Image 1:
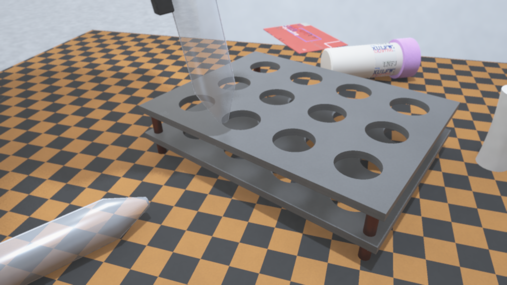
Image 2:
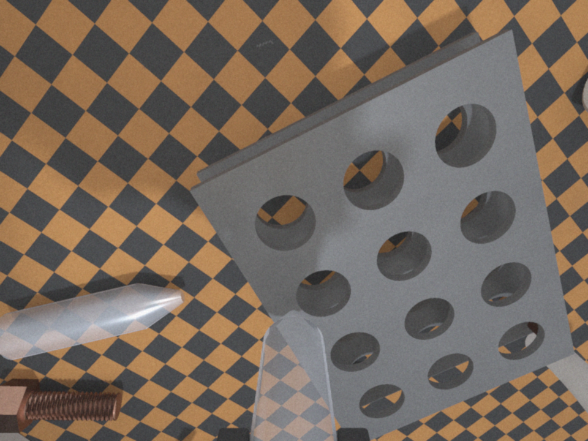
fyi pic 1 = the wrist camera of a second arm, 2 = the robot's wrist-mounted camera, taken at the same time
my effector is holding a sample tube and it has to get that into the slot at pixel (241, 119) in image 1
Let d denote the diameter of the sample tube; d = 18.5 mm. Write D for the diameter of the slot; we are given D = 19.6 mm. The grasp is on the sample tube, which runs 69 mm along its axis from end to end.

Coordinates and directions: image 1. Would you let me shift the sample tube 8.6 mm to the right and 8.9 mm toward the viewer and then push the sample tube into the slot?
Not yet. That move goes the wrong way. Swing the sample tube's back end 9° to the right and 5° toward the viewer, pivoting on its tip. Shift the sample tube 8.6 mm to the right and 8.9 mm away from the viewer. Then push it straight in.
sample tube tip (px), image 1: (223,121)
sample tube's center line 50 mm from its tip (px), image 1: (195,11)
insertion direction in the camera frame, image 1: [0.02, 0.83, 0.55]
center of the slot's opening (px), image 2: (323,294)
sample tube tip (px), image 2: (293,316)
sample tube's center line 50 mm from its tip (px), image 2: (293,432)
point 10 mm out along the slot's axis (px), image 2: (329,311)
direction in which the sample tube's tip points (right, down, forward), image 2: [0.00, -0.27, 0.96]
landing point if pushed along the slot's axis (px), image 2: (292,307)
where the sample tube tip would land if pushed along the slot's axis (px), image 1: (224,129)
